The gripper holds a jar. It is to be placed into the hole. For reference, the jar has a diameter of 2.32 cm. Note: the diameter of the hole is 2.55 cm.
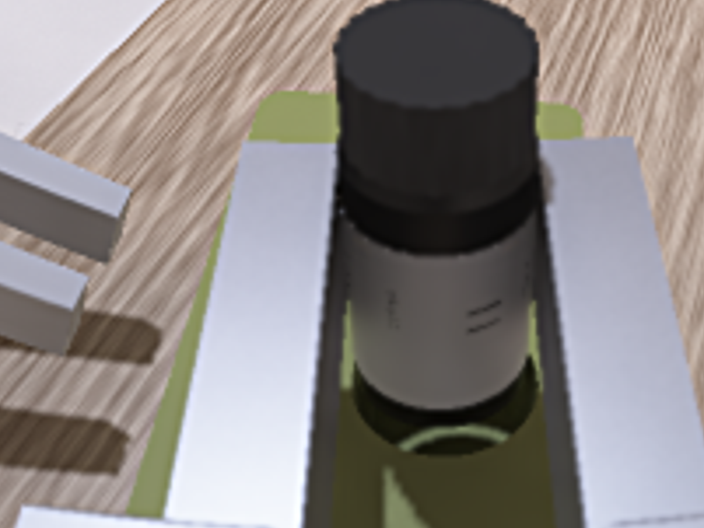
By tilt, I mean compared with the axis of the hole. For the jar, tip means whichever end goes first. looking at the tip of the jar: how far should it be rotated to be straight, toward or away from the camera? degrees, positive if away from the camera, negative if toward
+2°
